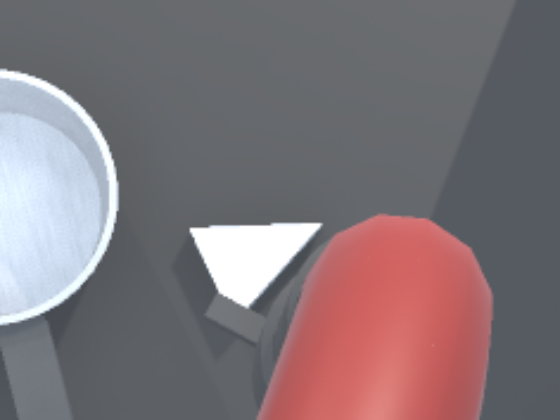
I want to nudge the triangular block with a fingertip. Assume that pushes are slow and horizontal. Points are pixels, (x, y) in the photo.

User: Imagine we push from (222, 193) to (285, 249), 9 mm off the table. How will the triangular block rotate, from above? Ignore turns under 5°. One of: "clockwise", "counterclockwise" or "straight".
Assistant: clockwise
